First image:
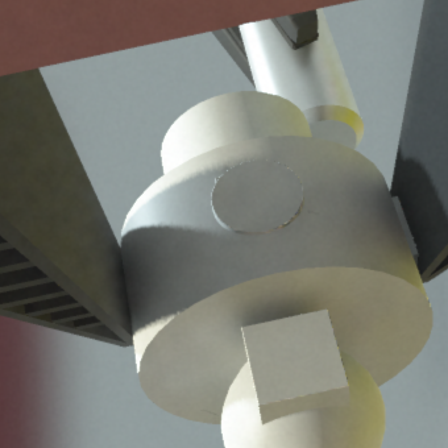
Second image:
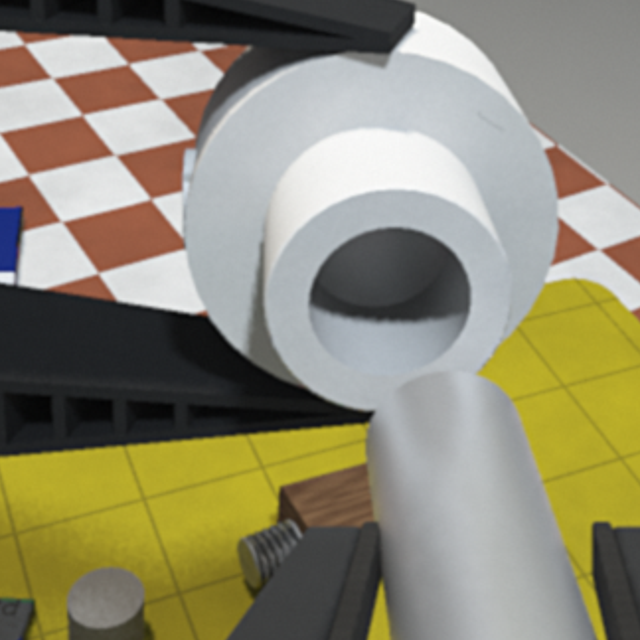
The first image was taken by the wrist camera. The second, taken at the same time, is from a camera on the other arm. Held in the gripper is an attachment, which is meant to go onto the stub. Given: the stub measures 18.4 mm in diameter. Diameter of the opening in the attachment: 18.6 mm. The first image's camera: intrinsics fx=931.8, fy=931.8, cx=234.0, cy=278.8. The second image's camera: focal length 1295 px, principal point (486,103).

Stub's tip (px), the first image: (320,146)
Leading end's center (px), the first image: (235,145)
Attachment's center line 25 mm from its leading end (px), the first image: (261,250)
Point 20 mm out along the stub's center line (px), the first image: (345,225)
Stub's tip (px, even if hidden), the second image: (442,432)
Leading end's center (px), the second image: (390,302)
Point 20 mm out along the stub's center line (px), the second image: (422,350)
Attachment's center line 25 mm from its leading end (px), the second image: (373,218)
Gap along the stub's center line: 1.0 mm
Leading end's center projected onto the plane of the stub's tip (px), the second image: (391,306)
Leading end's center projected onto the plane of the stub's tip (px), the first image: (234,141)
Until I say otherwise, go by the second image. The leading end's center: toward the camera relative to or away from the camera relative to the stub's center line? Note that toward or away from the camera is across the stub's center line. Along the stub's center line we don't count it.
Toward
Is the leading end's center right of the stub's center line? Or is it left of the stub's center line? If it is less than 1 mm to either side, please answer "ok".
Left
